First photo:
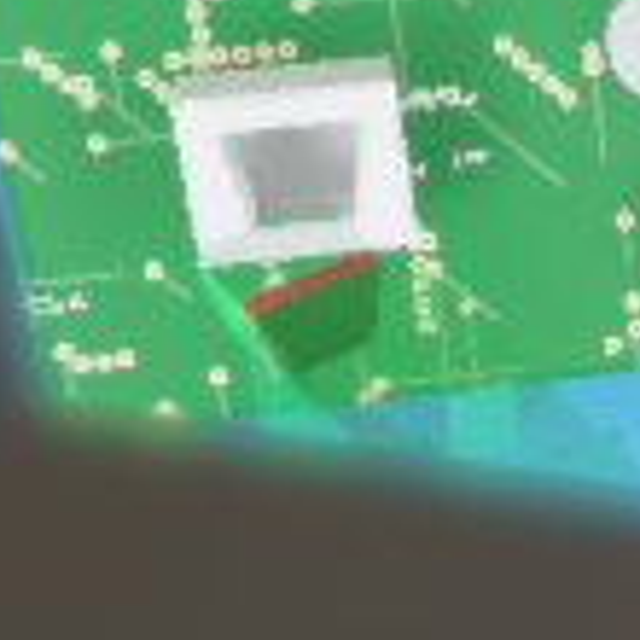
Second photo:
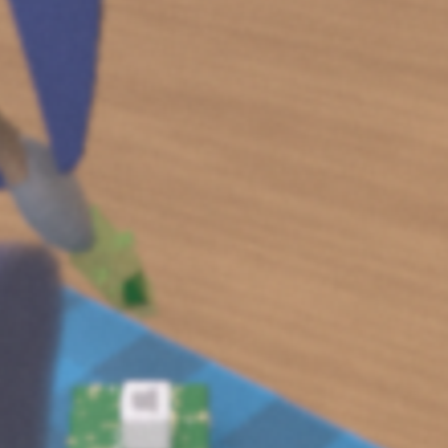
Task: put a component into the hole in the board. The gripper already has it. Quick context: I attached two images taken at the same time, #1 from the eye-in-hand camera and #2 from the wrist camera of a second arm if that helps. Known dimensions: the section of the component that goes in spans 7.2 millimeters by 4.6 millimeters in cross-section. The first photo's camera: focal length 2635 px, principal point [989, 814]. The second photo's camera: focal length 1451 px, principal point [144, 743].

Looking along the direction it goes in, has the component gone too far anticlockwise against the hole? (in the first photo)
Yes
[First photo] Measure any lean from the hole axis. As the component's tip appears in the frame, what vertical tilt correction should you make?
Tip tilted down
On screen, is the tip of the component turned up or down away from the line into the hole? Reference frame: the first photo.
up
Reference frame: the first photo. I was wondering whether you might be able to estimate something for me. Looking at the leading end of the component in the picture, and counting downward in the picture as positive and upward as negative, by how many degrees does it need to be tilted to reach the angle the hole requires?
+20°
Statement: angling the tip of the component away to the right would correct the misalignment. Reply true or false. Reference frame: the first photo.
true
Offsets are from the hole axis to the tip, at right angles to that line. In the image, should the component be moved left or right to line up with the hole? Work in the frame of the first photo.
Right
